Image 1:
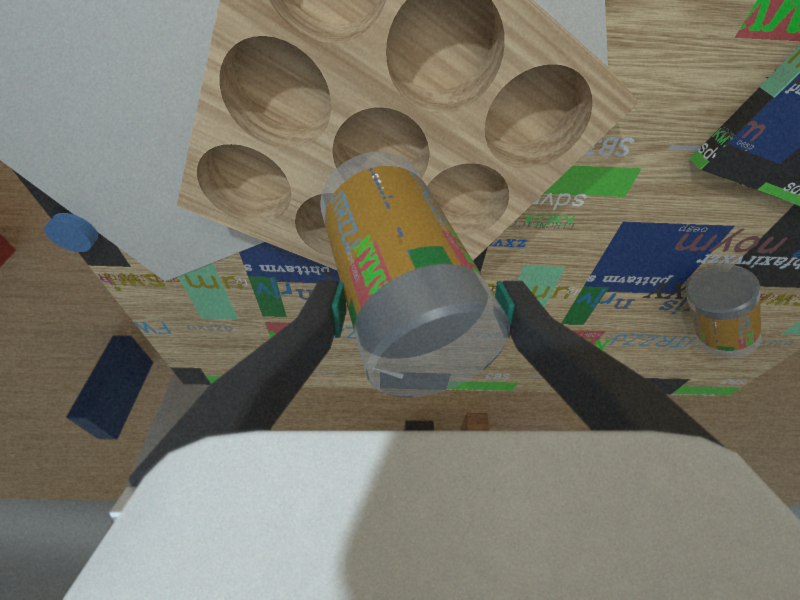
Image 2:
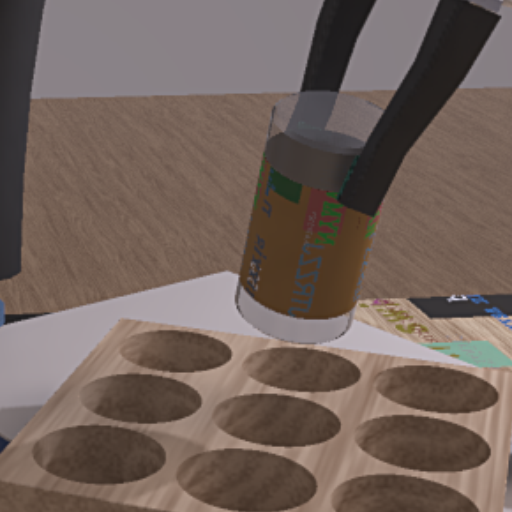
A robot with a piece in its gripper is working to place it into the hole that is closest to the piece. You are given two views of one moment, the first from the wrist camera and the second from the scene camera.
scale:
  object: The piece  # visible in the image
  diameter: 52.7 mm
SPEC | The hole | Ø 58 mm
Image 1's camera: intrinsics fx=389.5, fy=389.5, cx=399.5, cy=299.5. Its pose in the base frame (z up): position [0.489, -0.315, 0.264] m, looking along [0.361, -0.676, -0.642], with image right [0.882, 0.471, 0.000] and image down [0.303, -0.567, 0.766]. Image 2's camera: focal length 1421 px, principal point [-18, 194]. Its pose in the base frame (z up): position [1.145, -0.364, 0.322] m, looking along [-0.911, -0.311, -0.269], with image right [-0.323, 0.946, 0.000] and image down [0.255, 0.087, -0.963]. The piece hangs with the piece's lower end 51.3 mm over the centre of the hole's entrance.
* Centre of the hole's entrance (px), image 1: [381, 156]
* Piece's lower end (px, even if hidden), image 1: [372, 199]
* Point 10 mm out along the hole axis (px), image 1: [380, 165]
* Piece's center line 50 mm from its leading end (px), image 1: [401, 265]
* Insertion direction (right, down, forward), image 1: [0.00, -0.77, 0.64]
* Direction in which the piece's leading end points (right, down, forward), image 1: [-0.29, -0.72, 0.63]
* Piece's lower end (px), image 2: [292, 310]
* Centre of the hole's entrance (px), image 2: [275, 419]
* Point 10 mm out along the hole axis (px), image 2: [277, 398]
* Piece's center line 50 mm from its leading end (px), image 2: [313, 217]
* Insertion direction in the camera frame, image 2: [0.00, 0.96, 0.27]
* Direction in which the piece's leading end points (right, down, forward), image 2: [-0.07, 0.85, 0.53]
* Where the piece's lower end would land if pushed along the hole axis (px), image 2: [286, 416]
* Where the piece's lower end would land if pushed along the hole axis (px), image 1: [376, 147]

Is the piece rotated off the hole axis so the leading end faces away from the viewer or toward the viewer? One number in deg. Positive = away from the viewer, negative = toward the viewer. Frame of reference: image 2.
+15

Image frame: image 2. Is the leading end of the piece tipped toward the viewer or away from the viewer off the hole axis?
Away

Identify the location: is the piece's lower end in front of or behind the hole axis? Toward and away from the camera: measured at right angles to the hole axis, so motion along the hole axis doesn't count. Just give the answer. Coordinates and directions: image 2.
Behind

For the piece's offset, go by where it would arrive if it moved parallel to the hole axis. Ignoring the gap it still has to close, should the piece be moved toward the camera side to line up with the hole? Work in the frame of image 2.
Yes

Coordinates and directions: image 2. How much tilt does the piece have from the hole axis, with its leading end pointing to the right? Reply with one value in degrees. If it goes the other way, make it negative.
-7

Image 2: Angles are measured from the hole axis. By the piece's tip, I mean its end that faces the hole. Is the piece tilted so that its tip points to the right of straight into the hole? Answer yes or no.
no
